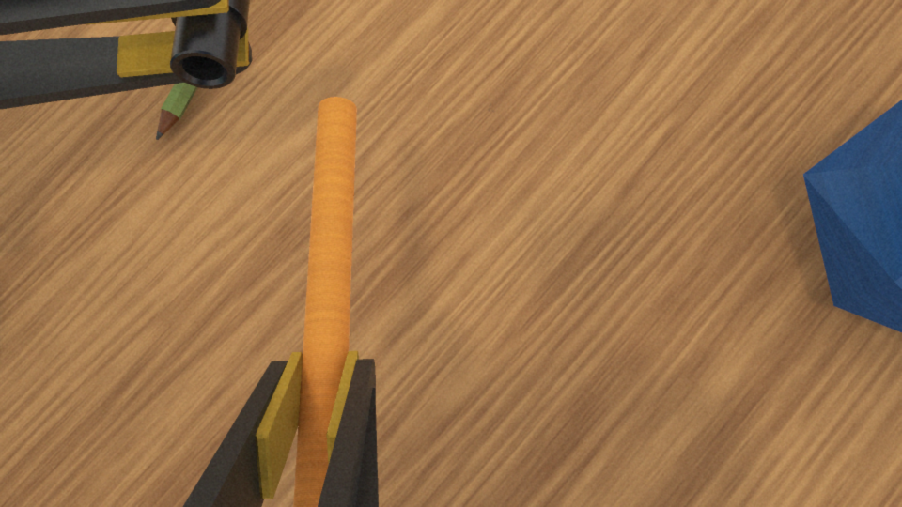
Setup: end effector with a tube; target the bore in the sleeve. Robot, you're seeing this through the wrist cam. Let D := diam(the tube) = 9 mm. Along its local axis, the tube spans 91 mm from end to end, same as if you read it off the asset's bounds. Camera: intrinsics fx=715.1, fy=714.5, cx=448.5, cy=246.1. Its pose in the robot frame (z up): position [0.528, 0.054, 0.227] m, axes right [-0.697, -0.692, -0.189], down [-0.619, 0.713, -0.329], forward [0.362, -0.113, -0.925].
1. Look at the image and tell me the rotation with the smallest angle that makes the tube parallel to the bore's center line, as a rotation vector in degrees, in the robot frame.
[-2, -2, -1]

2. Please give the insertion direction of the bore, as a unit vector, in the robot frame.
[0.73, -0.68, -0.05]

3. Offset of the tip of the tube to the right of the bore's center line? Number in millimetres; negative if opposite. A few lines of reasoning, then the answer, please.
Leading end at (337, 108), bore at (202, 71)
Gap along the axis ≈ 8.0 mm
Pushed straight in, it lands at (338, 80)
Its miss has a component of 136.3 px to the right
Scale that way ≈ 4.4 px/mm
Offset = 136.3 / 4.4 = 31.0 mm
So: 31.0

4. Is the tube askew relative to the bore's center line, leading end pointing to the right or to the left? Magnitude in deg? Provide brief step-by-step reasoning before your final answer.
Leading end at (337, 108)
50 mm back along its center line: (327, 309)
If it were straight, that would be at (329, 312)
The difference has a component of 2.6 px to the left
At about 4.9 px/mm, that's 2.6 / 4.9 = 0.5 mm
Its rear end leans asin(0.5 / 50) = 1° that way, so its leading end points to the right
So: Right, 1°

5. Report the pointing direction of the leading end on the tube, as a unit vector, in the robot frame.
[0.73, -0.67, -0.10]

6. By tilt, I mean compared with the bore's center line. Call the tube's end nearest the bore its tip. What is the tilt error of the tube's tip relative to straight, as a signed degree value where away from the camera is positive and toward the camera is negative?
+2°
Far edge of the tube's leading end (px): (335, 119)
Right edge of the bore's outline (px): (223, 74)
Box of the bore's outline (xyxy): [181, 59, 223, 83]
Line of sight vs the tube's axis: 54°
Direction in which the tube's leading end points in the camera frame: [-0.03, -0.90, 0.43]
